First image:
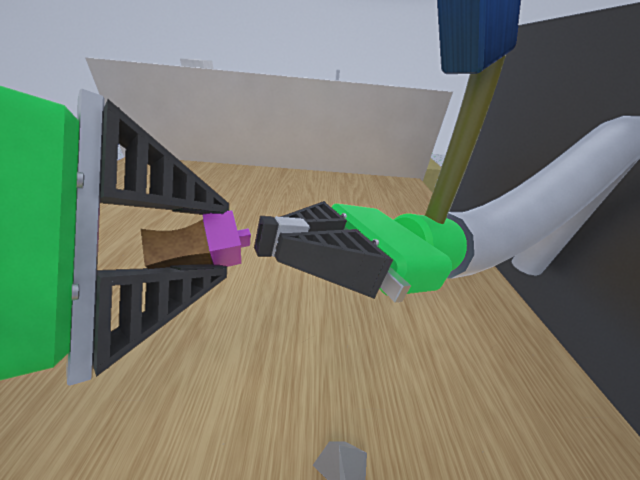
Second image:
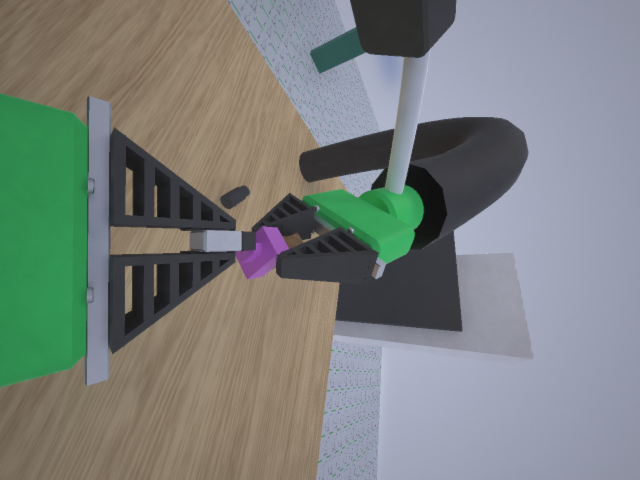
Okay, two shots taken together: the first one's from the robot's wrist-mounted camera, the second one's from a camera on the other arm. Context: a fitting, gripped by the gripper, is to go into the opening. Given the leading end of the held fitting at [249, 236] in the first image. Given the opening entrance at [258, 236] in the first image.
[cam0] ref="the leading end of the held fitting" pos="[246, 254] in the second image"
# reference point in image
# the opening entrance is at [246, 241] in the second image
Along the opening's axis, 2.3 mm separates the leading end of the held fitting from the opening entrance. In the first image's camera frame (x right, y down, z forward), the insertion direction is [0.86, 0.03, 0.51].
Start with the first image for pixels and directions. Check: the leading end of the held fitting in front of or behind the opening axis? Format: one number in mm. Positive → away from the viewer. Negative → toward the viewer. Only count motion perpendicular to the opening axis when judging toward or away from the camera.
7.9
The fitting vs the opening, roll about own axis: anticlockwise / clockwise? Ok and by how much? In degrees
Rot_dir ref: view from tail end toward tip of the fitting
35° clockwise
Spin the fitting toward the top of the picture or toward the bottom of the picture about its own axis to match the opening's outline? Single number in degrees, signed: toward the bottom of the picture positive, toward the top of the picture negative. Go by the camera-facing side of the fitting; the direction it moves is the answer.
-35
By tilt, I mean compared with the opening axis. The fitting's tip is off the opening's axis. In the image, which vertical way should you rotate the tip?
Down
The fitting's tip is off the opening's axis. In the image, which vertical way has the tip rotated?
Up
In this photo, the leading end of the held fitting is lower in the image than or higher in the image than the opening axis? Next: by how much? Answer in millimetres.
0.4 mm lower
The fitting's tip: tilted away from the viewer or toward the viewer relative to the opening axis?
Toward
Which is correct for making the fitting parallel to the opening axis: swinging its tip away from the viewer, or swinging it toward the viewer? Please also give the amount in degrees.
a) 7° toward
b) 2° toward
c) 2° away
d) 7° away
d
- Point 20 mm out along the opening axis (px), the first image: [213, 234]
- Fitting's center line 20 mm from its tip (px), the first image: [206, 244]
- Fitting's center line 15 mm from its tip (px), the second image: [265, 252]
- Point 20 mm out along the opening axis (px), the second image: [278, 241]
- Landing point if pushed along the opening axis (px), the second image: [242, 254]
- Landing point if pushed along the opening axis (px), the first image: [254, 236]
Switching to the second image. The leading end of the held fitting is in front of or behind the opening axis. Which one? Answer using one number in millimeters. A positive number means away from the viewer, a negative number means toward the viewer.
4.3
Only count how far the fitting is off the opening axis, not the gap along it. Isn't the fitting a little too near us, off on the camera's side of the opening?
No
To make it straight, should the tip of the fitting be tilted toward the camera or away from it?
The tip should be tilted 15° away from the camera.
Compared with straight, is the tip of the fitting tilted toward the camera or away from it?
The tip is tilted 15° toward the camera.
